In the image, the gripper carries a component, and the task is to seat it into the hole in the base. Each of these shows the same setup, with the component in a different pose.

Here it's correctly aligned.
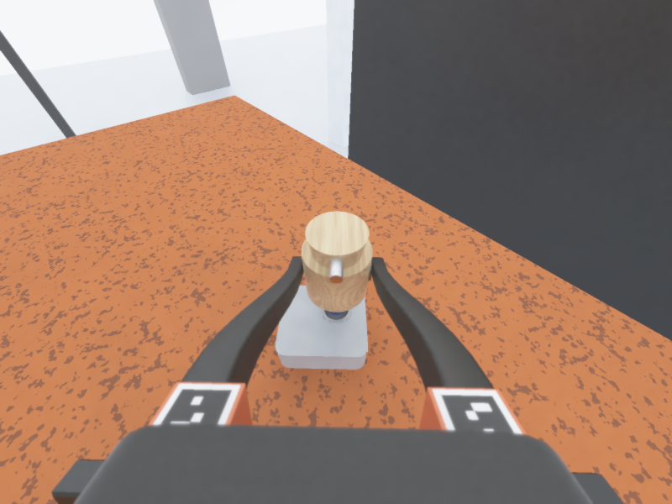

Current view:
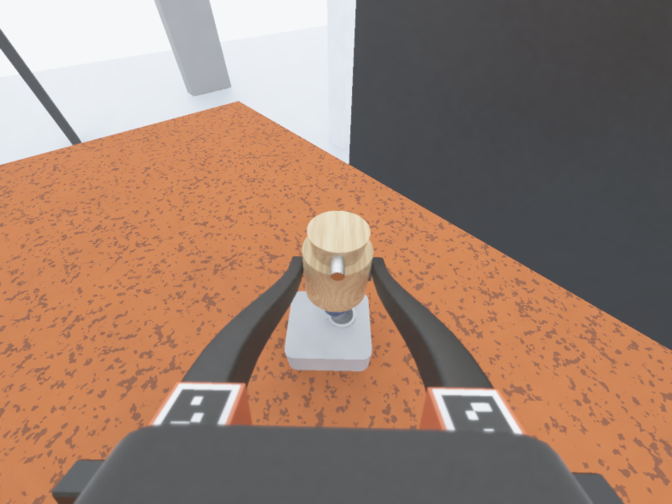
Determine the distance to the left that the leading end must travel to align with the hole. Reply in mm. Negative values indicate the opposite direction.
-5.0
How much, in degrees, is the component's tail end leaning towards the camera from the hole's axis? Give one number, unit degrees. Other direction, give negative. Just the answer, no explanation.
-2.0
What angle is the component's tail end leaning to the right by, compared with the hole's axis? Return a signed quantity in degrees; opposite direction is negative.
1.5
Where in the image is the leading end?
(334, 307)
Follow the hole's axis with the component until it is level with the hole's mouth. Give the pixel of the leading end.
(334, 318)

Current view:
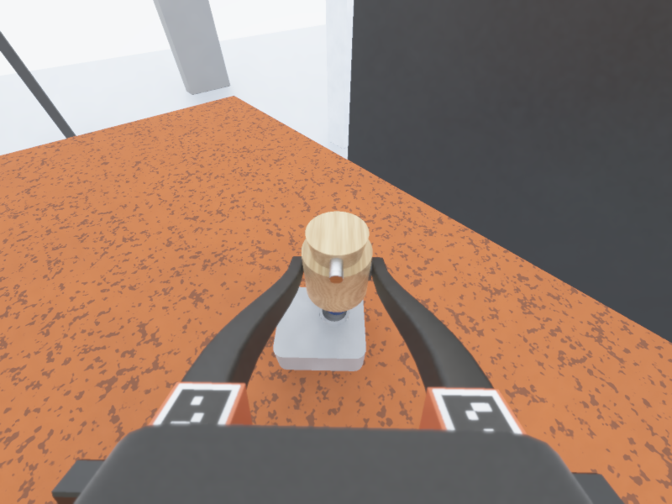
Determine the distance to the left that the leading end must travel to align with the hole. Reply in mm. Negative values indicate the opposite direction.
1.3
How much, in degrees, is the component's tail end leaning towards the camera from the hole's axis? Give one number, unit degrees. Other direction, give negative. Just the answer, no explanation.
0.0
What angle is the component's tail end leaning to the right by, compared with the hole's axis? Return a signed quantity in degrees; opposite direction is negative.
0.0
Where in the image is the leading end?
(336, 305)
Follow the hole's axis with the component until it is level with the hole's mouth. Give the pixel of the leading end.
(336, 309)

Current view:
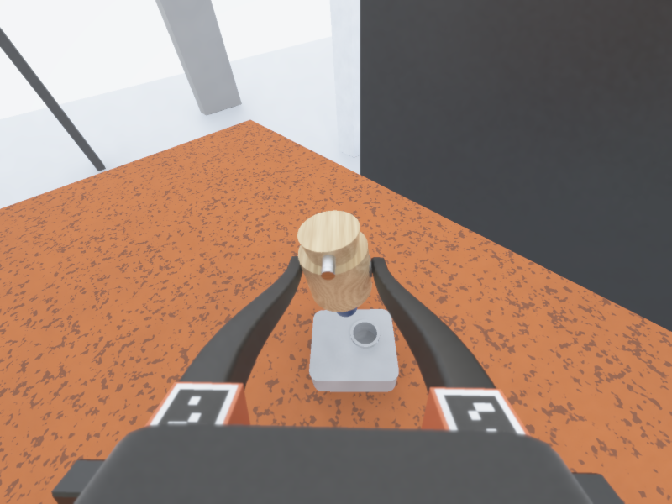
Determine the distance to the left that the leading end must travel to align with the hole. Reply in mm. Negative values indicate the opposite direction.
-12.5
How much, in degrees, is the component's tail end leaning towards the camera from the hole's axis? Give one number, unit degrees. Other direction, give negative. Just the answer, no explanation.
-1.5
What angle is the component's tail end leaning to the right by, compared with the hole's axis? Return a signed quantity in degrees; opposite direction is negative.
-5.2
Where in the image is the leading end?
(346, 307)
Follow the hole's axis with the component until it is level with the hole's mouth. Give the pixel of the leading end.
(347, 324)

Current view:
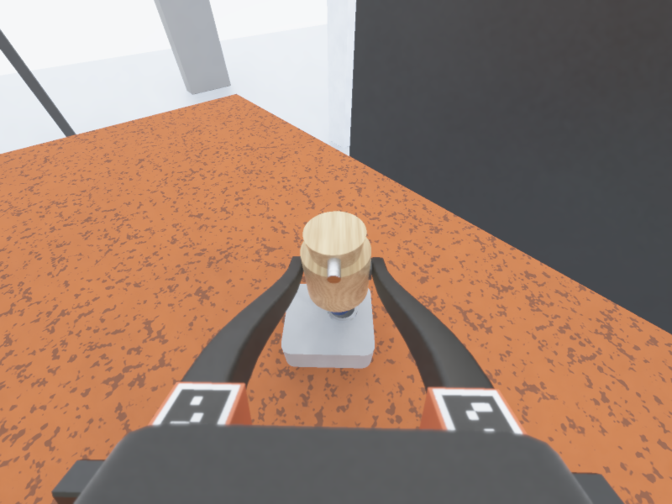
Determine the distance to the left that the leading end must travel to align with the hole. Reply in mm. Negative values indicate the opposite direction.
-2.2
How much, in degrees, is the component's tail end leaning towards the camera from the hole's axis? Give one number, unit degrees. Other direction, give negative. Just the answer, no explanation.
0.0
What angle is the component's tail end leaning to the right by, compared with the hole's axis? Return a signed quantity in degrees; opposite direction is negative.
-2.6
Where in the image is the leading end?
(339, 305)
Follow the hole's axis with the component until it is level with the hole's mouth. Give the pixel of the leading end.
(339, 307)

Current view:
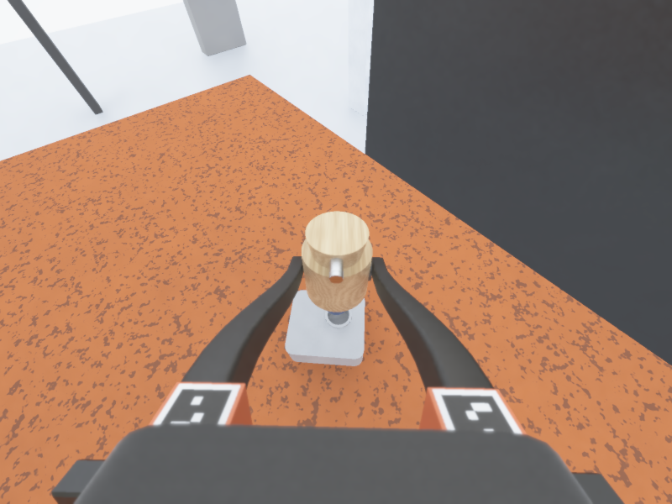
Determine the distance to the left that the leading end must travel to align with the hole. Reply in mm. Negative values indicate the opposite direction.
-1.0
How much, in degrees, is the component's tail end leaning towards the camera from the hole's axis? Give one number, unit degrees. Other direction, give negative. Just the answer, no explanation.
-6.7
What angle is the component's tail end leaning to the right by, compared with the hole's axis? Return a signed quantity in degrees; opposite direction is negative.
2.8
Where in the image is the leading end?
(336, 305)
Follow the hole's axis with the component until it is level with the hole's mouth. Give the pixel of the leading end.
(337, 321)

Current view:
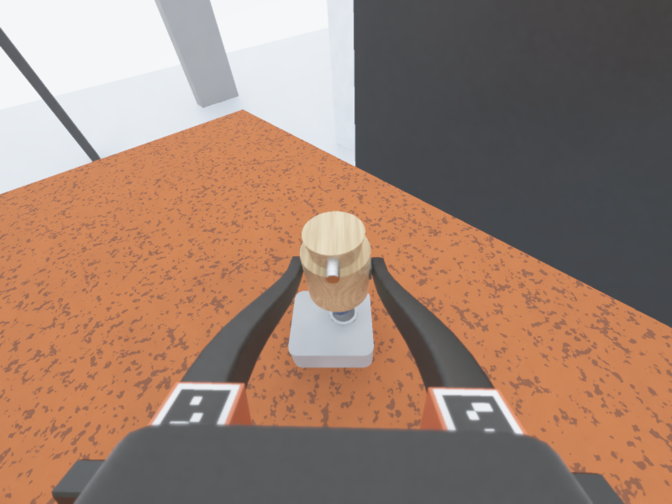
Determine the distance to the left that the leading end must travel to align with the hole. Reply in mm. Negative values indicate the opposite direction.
-1.7
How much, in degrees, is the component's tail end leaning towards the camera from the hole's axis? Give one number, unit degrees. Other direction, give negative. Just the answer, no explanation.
0.0
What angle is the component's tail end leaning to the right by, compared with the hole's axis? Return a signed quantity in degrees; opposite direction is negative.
0.0
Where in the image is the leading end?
(340, 306)
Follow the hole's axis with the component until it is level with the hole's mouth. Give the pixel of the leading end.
(341, 318)
